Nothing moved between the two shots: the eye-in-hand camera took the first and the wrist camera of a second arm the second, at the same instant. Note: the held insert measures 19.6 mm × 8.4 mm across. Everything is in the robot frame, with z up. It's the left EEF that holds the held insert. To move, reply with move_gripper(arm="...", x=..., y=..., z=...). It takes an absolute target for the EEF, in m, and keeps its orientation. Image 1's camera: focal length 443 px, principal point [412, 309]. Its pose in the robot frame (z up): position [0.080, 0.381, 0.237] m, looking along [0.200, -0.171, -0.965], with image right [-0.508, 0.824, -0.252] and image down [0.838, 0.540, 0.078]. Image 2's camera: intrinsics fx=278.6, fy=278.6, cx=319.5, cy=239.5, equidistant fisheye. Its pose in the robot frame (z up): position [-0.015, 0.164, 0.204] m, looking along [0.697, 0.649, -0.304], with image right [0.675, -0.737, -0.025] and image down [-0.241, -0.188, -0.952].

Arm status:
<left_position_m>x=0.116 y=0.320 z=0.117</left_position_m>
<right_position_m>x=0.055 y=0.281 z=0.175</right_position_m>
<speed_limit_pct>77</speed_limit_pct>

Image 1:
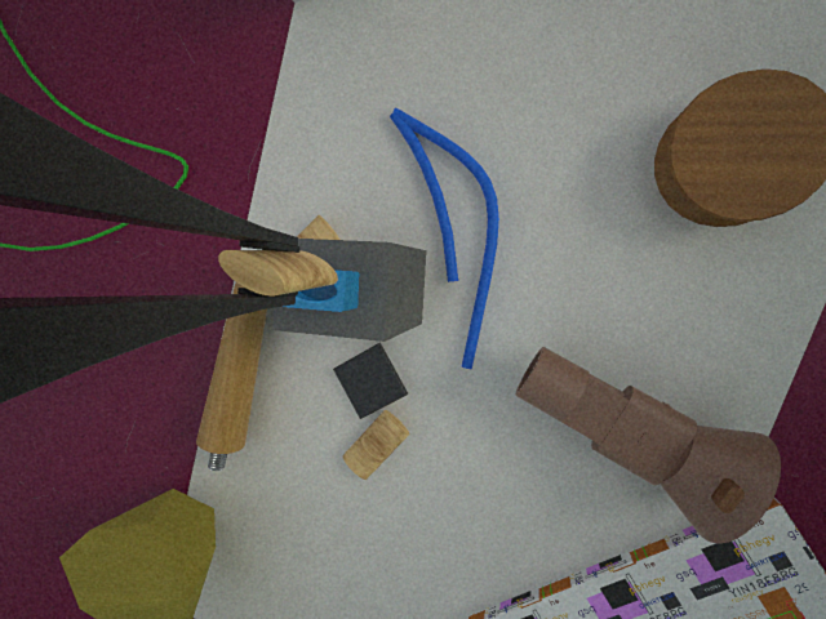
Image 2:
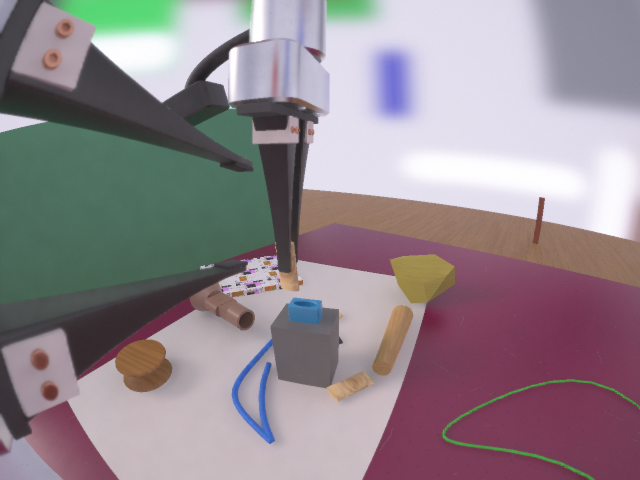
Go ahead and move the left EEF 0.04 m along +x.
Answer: move_gripper(arm="left", x=0.156, y=0.320, z=0.117)
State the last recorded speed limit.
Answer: 77%
